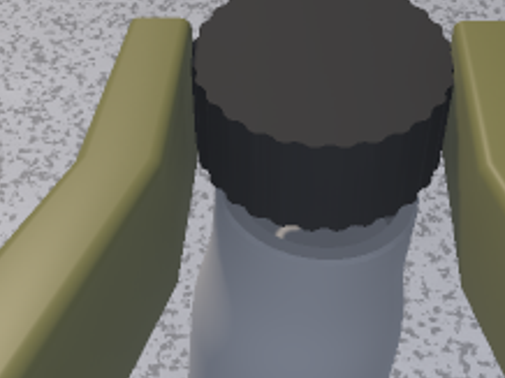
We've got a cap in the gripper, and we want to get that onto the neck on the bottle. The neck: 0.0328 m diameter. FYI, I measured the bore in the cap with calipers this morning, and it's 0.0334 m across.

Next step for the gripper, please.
Tilt the cap's rear end 4° right and 3° away from the camera, pivoting on its bottom. Shift the cap 1.1 mm right and 0.5 mm toward the camera. Then guide it straight on.
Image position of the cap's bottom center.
[318, 135]
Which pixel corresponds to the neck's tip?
[318, 183]
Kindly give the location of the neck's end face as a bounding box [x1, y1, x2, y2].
[219, 118, 414, 259]
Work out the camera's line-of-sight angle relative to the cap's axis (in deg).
45°
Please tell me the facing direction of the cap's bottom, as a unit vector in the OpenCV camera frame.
[-0.02, 0.75, 0.66]
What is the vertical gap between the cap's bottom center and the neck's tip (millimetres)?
9.6 mm
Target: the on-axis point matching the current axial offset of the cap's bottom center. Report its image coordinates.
[325, 139]
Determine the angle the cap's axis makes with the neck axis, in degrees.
5°
